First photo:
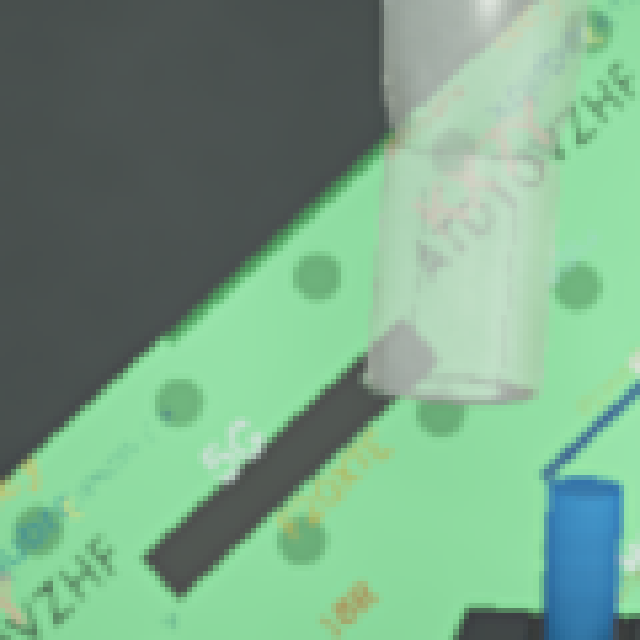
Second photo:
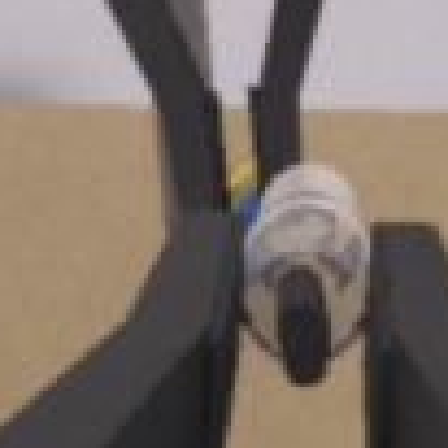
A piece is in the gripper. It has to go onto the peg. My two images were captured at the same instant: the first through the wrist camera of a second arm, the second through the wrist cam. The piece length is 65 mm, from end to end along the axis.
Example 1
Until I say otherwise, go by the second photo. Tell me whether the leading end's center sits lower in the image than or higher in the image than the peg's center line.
Higher
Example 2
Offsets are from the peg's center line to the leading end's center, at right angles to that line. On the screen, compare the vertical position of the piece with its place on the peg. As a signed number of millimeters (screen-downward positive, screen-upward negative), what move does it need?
+11 mm
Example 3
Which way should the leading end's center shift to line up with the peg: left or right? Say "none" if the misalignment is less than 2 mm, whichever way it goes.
Left
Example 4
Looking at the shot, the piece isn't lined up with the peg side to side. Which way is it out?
Right
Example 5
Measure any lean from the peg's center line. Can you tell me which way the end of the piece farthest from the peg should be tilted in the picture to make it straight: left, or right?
Right
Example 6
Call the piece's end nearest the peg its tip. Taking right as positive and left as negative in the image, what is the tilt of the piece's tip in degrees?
1.8°
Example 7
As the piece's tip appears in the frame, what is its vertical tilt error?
Tip tilted up
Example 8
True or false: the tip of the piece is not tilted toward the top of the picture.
False
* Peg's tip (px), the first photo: (585, 486)
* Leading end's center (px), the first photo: (454, 388)
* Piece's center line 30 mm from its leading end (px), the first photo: (480, 87)
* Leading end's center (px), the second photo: (309, 213)
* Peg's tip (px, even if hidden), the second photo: (243, 264)
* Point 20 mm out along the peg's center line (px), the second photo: (237, 290)
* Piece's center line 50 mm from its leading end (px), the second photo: (304, 304)
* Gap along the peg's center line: 12 mm
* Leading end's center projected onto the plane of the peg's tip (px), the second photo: (308, 201)
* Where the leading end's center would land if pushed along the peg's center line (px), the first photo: (449, 508)
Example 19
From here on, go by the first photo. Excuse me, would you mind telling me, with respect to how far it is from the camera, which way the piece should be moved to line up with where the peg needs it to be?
Farther from the camera
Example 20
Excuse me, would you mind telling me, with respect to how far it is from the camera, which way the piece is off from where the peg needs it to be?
Too near the camera
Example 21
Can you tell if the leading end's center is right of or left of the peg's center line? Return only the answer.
Left
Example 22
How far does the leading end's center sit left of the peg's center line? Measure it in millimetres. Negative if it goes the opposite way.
+14
